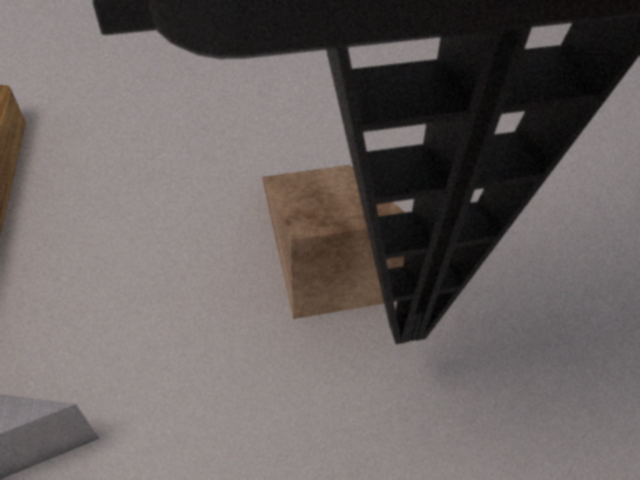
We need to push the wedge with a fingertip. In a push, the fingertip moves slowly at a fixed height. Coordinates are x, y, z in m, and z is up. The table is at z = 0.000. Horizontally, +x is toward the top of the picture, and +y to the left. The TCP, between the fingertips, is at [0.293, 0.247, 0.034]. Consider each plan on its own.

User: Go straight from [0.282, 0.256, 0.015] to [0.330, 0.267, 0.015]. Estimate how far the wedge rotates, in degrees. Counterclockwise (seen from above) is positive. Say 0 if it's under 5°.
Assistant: 0

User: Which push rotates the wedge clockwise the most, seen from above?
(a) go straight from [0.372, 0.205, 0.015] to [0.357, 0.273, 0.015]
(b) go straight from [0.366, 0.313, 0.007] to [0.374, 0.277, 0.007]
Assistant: (b)

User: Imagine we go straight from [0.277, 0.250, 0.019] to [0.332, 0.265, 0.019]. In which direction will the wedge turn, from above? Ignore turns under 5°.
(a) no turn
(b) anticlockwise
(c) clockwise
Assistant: a

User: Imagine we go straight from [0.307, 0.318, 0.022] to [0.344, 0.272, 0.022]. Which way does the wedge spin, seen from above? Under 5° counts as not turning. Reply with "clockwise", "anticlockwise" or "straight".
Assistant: anticlockwise

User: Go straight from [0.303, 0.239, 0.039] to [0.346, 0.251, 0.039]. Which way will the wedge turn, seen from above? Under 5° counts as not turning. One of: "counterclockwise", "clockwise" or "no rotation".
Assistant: counterclockwise
